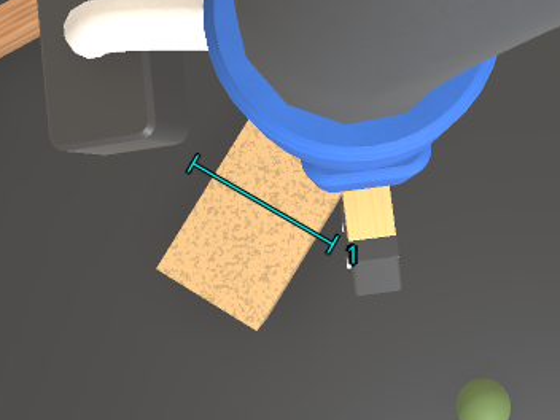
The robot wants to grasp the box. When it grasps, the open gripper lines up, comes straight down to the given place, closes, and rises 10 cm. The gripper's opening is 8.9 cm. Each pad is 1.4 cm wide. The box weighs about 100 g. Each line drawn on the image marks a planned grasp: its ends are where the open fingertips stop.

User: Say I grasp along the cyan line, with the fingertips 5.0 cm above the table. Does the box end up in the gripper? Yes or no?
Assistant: Yes
